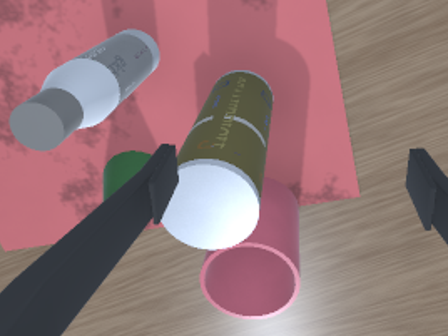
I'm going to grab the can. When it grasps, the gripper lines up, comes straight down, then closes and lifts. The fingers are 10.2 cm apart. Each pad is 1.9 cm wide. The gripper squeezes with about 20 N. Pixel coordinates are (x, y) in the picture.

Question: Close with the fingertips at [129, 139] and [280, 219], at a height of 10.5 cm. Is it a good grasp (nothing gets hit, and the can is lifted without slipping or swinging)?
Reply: Yes
